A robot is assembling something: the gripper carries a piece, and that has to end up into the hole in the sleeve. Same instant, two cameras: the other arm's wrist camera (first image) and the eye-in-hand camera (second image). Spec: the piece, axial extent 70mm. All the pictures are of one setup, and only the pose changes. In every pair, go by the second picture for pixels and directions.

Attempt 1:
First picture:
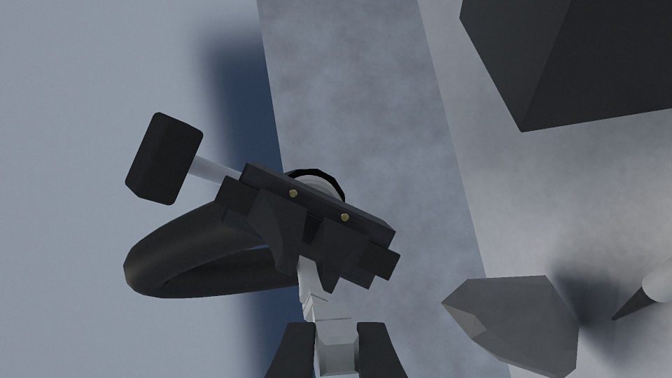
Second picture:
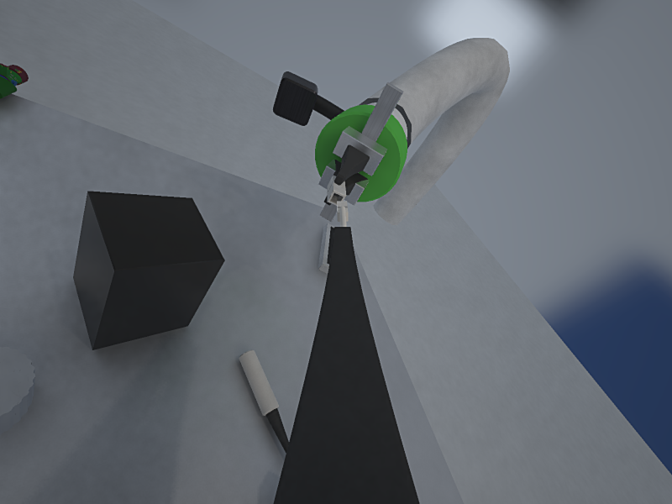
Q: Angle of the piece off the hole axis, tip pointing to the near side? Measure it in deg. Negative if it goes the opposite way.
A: 0
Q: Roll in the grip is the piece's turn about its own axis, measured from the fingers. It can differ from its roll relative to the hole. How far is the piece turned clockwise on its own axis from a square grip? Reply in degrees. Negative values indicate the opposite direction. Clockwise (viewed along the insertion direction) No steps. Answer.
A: 0
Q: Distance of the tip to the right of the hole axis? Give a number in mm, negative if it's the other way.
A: 3
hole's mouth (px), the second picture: (336, 198)

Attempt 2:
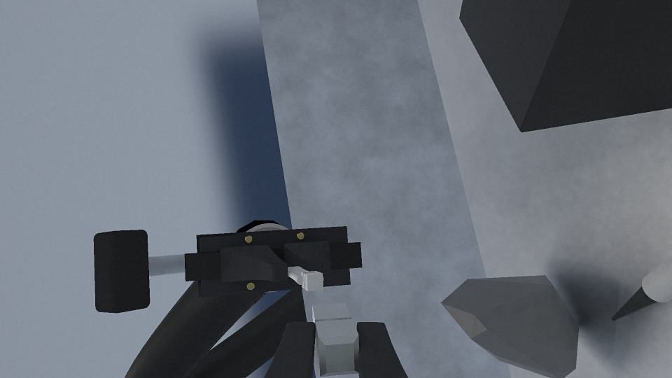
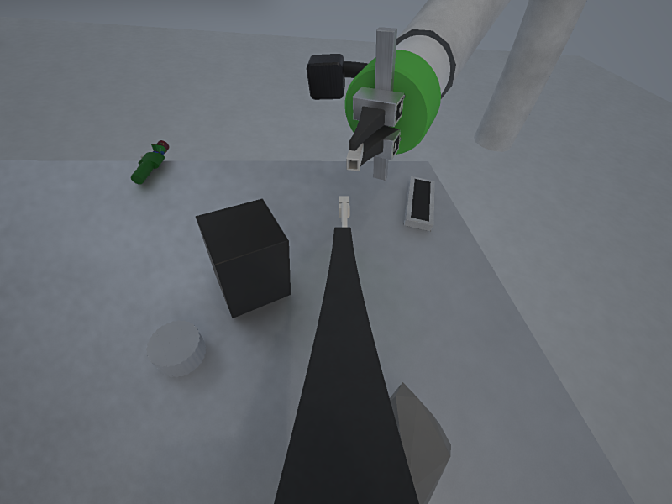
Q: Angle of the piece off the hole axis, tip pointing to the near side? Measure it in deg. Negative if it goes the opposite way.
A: -8
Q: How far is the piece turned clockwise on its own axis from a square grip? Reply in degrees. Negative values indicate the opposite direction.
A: 0
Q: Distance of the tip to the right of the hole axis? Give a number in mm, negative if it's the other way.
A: 0
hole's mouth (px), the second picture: (352, 164)

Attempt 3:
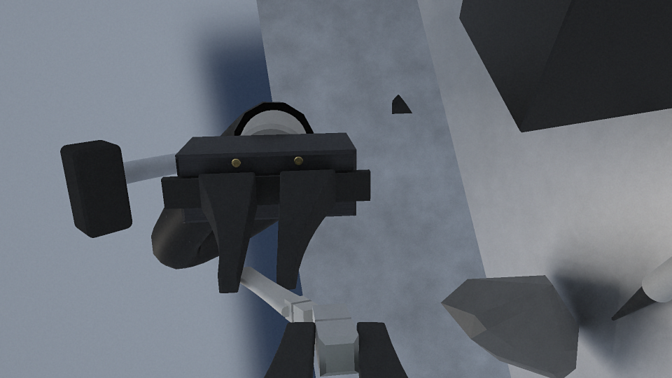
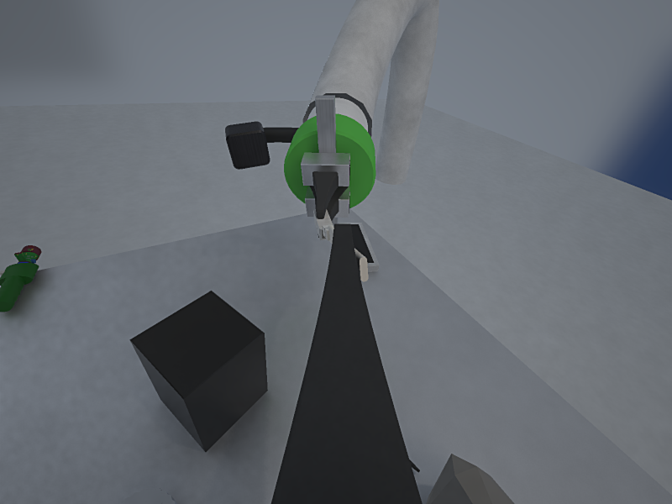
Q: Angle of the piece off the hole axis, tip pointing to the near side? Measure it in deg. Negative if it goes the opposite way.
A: -20
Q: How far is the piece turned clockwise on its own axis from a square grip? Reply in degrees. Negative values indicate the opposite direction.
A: 0
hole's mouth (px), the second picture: (327, 234)

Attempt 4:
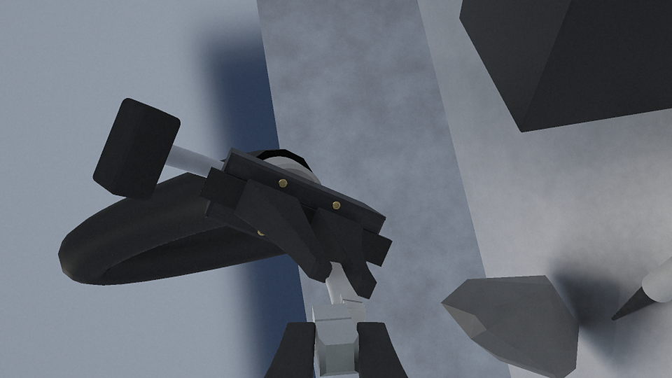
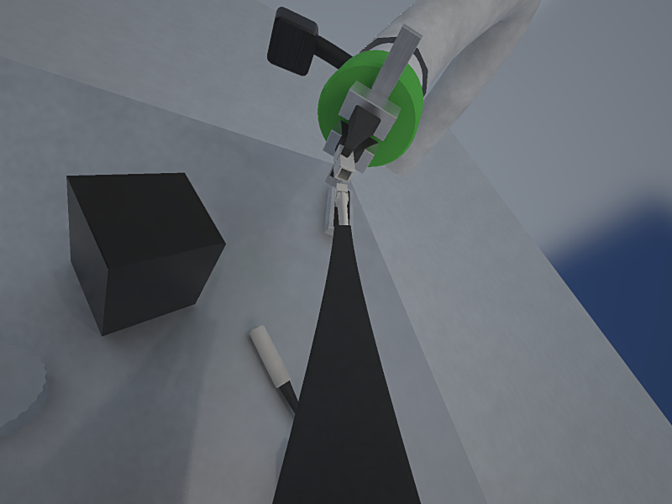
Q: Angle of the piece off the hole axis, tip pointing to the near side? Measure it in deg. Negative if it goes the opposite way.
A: 0
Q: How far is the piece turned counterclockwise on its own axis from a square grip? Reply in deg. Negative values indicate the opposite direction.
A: -12
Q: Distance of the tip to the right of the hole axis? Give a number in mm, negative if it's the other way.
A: -2
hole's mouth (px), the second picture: (344, 174)
